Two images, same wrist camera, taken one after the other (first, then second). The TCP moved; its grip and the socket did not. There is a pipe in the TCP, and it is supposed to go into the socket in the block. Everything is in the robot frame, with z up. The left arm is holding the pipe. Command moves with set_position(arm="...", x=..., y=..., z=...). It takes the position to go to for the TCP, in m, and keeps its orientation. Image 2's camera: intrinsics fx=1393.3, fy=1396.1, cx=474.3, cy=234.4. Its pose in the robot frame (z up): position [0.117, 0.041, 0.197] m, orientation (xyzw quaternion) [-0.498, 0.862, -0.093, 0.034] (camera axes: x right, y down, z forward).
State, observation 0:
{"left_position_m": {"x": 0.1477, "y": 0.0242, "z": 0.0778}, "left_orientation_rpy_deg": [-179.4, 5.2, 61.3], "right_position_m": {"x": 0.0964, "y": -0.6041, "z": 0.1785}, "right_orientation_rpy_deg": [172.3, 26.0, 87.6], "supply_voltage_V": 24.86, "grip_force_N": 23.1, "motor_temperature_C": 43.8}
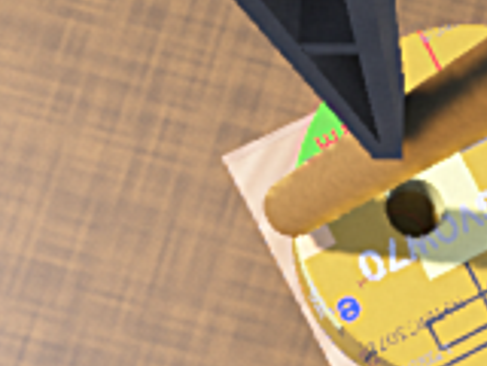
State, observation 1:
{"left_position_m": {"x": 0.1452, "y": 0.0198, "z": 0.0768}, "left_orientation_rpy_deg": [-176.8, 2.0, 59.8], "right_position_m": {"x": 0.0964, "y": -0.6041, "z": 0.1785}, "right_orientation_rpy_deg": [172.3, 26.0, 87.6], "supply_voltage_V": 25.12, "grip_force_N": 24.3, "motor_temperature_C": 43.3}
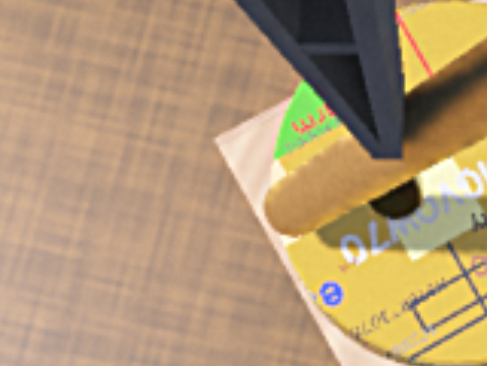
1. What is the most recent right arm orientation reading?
[172.3, 26.0, 87.6]
